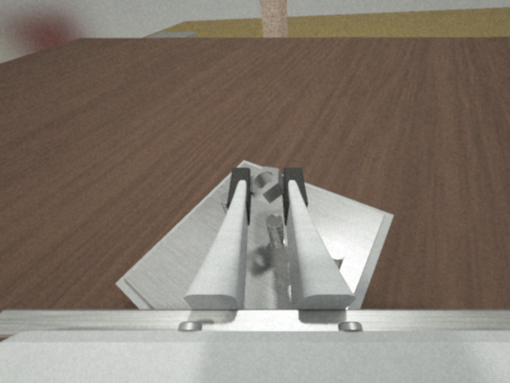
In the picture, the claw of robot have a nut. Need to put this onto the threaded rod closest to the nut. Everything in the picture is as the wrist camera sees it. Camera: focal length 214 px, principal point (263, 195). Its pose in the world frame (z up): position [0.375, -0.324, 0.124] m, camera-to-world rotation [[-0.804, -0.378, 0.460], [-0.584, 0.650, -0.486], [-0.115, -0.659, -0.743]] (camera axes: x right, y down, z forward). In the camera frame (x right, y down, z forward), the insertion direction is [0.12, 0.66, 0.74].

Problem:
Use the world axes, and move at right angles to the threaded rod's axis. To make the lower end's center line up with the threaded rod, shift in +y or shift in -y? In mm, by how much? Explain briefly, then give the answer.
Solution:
Move right ≈ -0.2 mm, along [-0.76, -0.65, 0.00]
Move away from the camera ≈ -4.0 mm, along [0.65, -0.76, 0.00]
y: -0.2 × -0.65 + -4.0 × -0.76 = 3.2 mm
=> +y, 3.2 mm
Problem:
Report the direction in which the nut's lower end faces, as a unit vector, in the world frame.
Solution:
[-0.25, -0.23, -0.94]
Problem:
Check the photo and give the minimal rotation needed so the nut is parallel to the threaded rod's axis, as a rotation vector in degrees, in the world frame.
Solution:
[14, -15, 0]
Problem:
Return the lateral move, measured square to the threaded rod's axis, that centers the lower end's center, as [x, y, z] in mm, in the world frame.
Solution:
[-2.4, 3.2, 0.0]
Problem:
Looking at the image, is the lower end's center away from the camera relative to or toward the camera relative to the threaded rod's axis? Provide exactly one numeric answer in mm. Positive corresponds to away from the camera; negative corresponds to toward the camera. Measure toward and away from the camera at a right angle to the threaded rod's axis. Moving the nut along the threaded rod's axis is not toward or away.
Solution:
4.0
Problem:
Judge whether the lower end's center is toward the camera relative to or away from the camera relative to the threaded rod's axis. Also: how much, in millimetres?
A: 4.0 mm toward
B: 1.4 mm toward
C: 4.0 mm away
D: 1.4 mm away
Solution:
C
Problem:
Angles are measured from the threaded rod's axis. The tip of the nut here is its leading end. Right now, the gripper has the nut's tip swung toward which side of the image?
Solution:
Right
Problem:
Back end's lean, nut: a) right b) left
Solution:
b
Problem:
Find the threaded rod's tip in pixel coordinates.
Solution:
(274, 220)
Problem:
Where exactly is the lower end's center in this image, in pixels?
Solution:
(270, 189)
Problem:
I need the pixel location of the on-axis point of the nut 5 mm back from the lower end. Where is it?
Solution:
(265, 182)
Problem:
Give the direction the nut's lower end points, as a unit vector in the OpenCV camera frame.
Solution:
[0.44, 0.56, 0.70]
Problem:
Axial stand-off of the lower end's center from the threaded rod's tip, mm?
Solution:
16.4 mm
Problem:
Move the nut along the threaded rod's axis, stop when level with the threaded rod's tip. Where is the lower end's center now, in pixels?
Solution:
(273, 213)
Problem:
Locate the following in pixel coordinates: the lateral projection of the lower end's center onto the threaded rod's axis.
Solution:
(271, 196)
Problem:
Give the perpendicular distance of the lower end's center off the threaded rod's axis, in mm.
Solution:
4.0 mm
